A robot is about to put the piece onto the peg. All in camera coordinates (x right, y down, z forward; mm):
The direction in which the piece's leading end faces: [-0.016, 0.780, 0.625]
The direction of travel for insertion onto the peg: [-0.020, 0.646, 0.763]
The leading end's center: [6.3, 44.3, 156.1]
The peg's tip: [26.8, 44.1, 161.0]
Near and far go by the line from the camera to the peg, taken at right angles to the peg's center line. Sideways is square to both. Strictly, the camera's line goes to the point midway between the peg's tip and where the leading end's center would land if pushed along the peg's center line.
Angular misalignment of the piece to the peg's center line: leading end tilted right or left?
Right
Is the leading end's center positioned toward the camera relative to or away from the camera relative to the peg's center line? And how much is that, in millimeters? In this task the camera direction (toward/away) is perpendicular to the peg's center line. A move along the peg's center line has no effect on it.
Toward, 8.8 mm
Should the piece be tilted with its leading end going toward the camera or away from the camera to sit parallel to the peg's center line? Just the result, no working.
Away
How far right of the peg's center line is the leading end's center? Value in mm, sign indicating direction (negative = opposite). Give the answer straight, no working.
-18.9
